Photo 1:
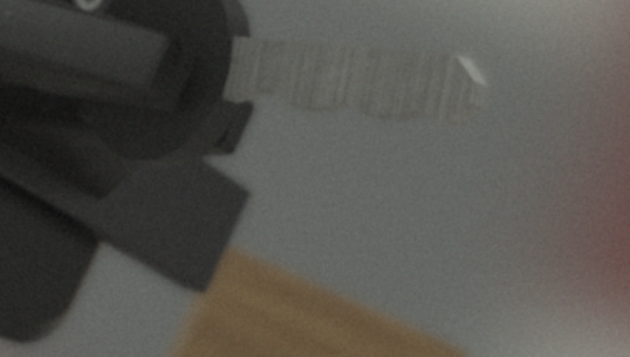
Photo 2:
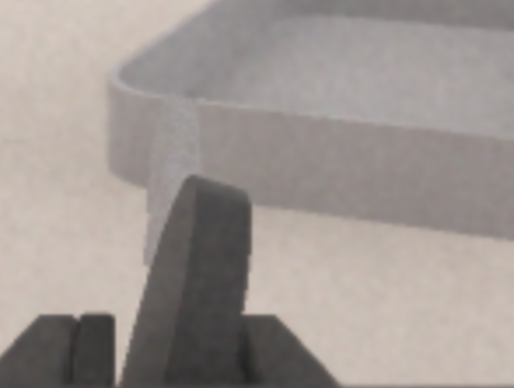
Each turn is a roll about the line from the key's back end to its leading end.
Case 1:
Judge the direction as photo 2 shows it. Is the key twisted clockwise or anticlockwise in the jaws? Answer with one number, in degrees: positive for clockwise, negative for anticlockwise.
16.5
